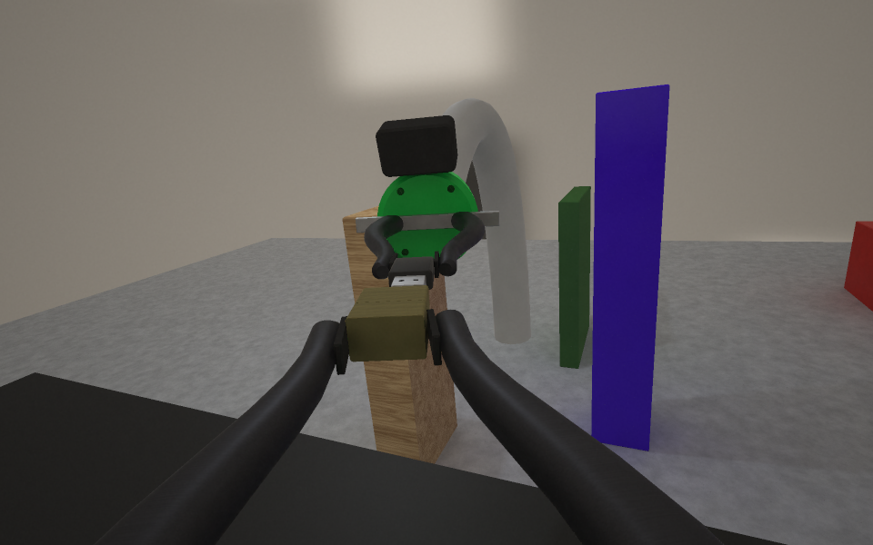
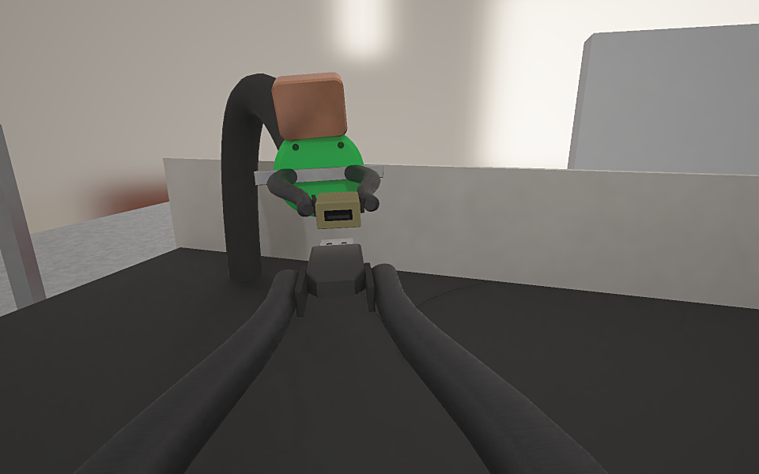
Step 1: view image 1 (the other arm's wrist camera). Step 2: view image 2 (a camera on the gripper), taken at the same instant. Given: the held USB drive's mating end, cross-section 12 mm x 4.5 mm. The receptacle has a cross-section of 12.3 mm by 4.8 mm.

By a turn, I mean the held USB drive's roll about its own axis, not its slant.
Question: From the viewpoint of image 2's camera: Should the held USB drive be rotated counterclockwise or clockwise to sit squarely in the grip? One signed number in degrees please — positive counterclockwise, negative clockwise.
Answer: 0.0
